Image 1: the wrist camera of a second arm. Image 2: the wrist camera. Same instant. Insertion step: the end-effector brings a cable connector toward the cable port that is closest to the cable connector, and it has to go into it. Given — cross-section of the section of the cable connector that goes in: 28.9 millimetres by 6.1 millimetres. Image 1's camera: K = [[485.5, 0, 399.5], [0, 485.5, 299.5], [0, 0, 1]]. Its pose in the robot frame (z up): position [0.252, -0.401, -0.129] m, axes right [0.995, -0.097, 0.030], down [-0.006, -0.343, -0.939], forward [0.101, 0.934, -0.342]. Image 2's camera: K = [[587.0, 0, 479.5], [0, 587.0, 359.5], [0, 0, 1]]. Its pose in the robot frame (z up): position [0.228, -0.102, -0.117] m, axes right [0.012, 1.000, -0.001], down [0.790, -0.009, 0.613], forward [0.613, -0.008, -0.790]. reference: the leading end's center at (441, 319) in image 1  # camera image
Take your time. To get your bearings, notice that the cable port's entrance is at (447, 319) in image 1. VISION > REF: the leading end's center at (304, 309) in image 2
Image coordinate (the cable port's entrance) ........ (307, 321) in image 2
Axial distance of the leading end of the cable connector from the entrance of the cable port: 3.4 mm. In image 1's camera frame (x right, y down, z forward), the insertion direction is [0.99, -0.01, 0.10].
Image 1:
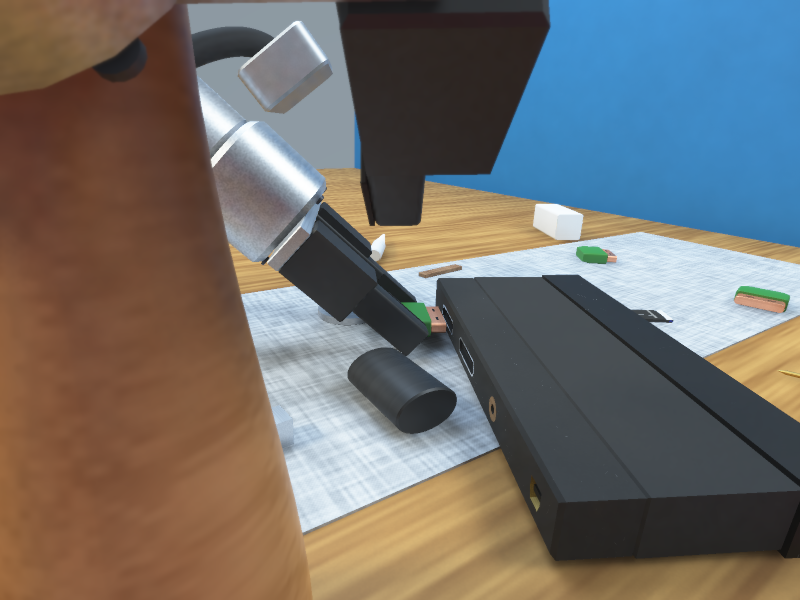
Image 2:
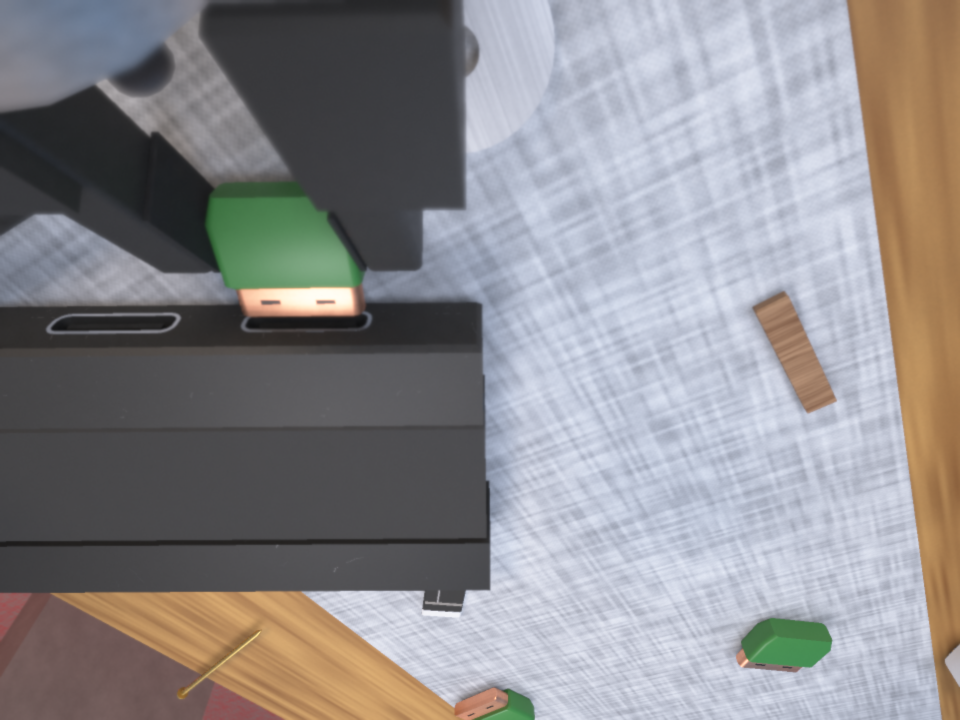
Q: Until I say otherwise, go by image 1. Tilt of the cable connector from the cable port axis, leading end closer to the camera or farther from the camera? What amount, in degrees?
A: 0°
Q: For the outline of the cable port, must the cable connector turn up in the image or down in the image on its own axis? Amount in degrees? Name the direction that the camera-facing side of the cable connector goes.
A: 0°
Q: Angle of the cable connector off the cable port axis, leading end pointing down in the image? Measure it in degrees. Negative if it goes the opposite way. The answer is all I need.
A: 1
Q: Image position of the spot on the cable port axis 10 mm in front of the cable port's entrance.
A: (430, 319)
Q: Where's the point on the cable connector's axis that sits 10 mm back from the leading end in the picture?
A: (424, 319)
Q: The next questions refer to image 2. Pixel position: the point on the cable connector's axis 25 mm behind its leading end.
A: (281, 211)
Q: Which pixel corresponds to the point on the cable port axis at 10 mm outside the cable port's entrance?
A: (298, 285)
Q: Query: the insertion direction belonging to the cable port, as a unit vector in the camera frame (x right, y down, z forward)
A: [0.01, 0.79, 0.61]
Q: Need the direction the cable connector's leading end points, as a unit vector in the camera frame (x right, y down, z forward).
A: [0.01, 0.78, 0.63]
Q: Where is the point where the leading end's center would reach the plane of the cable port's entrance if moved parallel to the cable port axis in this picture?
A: (307, 321)
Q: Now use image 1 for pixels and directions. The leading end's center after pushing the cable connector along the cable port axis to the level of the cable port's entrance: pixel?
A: (447, 319)
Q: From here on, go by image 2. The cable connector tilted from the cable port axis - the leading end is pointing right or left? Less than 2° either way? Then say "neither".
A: neither
